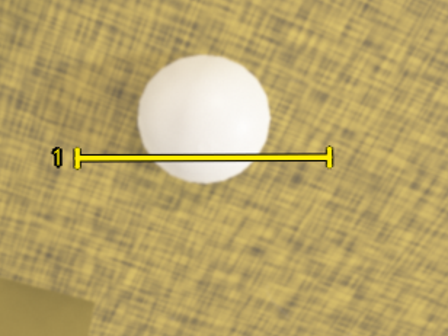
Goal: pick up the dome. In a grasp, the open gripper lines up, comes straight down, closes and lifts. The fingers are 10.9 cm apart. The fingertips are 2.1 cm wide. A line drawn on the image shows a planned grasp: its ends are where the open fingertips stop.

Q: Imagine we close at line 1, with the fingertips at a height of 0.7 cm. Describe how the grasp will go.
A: It's held firmly, and lifts cleanly.
